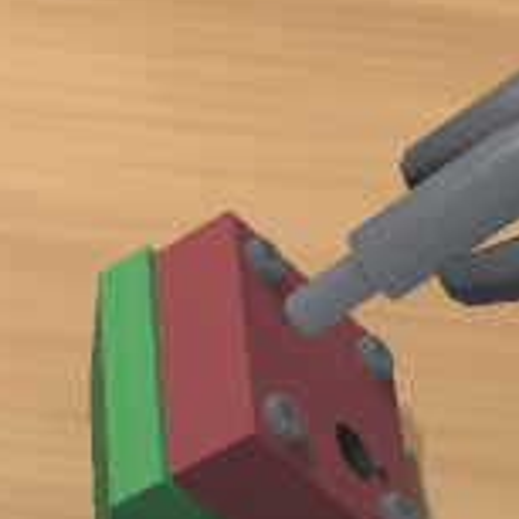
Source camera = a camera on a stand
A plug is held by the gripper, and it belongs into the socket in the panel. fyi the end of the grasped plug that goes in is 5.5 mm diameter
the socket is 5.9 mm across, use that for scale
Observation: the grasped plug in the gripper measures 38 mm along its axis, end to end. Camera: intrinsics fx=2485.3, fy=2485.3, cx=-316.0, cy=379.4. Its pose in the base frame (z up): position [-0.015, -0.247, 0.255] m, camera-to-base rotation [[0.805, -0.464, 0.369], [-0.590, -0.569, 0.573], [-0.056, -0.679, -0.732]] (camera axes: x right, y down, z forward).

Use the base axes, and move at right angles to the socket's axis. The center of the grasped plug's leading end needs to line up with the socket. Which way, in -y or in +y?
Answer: -y

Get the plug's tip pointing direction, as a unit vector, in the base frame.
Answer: [-0.63, 0.37, -0.68]

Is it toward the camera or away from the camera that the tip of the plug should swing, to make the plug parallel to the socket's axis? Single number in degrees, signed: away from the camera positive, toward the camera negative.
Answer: +5

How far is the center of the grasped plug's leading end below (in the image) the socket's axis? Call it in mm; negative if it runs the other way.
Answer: -17

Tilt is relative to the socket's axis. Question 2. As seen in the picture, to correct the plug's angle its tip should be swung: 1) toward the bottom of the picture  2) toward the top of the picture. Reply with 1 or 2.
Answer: 2

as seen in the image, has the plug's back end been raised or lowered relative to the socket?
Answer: it's been raised.

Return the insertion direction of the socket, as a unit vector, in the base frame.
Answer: [-0.56, 0.48, -0.68]

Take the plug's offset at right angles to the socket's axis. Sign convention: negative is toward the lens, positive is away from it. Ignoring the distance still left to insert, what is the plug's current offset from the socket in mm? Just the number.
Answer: -23
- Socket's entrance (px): [353, 451]
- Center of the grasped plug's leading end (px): [294, 320]
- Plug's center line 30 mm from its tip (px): [517, 168]
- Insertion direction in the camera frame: [-0.69, 0.45, 0.57]
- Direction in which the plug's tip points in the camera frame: [-0.69, 0.54, 0.48]
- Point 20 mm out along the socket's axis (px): [495, 379]
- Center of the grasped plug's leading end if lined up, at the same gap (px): [428, 413]
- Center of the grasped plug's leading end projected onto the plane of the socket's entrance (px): [217, 362]
